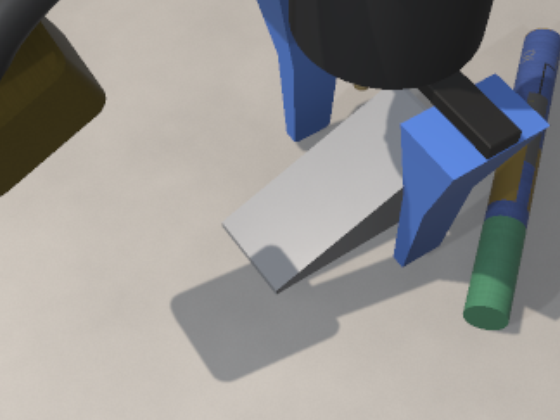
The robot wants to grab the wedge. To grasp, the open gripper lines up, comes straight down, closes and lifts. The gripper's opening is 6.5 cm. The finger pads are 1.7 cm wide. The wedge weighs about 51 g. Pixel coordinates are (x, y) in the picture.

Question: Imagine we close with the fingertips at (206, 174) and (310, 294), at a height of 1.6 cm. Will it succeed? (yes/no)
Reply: no
